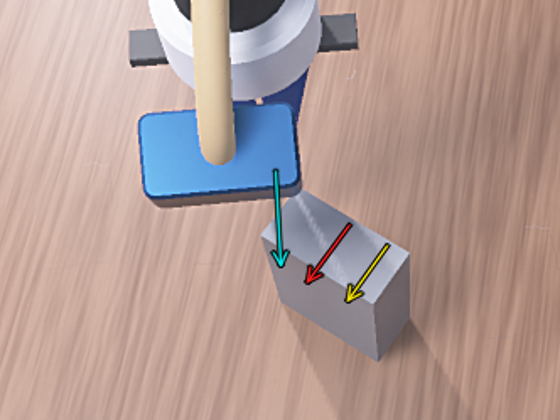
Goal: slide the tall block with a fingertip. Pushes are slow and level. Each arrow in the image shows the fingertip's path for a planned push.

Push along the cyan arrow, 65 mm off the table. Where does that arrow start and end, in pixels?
From (275, 170) to (280, 265)

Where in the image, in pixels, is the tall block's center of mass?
(340, 279)

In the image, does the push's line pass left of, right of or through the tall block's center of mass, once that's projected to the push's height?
Left of it

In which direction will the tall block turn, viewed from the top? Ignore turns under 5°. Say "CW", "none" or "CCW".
CCW
